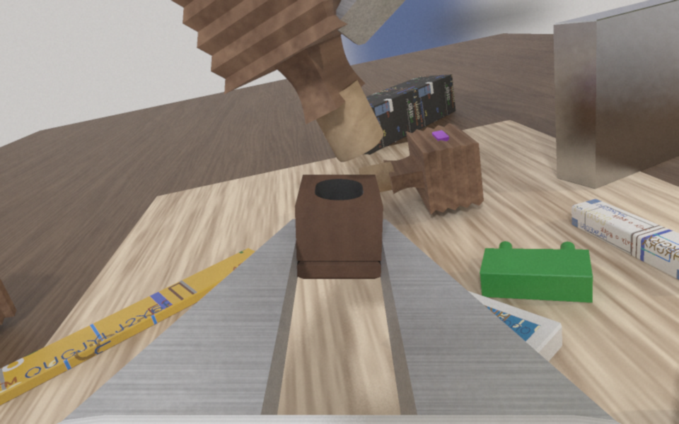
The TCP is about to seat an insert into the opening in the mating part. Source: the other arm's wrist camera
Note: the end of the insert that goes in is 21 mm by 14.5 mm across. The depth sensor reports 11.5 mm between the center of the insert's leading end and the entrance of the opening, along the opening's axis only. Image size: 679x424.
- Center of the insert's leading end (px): (361, 147)
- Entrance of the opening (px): (339, 188)
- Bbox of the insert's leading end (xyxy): [340, 134, 383, 162]
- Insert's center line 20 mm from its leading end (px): (332, 90)
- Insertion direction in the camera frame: [0.00, 0.94, 0.34]
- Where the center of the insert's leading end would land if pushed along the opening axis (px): (361, 182)
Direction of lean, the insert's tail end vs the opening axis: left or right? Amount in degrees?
28° left
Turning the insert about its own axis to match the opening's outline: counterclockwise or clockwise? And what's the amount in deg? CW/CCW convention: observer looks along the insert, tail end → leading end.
17° counterclockwise
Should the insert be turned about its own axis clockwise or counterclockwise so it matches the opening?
Counterclockwise
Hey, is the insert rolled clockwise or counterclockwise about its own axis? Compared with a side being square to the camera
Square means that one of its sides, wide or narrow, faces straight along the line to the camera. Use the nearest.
Clockwise
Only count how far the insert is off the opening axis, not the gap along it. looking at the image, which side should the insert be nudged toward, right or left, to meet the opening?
left
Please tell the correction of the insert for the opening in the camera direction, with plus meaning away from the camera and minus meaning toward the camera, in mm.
-6.8 mm
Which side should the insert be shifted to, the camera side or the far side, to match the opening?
The camera side, 6.8 mm.
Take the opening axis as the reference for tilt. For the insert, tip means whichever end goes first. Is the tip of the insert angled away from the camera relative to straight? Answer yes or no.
no
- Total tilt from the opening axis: 28°
